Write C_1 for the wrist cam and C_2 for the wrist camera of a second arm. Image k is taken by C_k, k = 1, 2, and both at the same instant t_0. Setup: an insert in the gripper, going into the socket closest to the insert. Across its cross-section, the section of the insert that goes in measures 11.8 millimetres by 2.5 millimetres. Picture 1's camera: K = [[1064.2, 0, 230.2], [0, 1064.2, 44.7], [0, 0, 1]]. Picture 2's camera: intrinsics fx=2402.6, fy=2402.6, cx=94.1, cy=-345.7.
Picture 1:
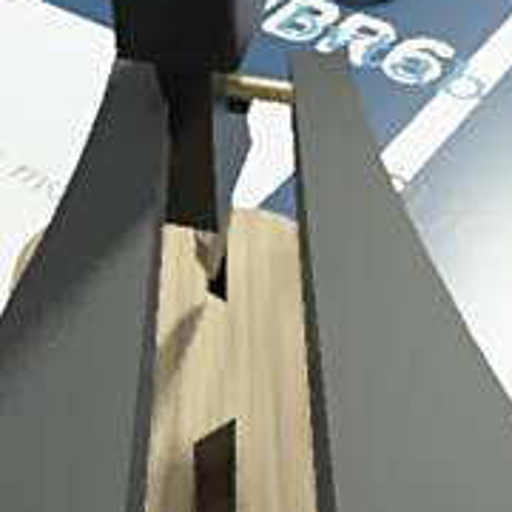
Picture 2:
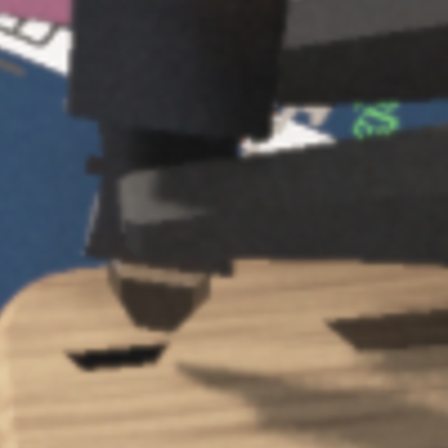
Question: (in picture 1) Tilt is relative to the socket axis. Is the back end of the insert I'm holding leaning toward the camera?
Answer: Yes.
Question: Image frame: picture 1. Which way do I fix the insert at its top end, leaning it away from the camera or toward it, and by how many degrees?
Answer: Away from the camera, 2°
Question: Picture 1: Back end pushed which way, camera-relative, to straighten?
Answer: Away from the camera.
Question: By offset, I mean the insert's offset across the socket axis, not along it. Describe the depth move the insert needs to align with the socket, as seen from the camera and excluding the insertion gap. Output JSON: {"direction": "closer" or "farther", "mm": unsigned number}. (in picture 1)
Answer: {"direction": "farther", "mm": 4.2}
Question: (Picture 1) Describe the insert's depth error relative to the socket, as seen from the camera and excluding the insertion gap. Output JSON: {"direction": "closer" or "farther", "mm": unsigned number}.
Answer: {"direction": "closer", "mm": 4.2}
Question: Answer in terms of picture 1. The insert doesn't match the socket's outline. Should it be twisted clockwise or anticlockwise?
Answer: anticlockwise
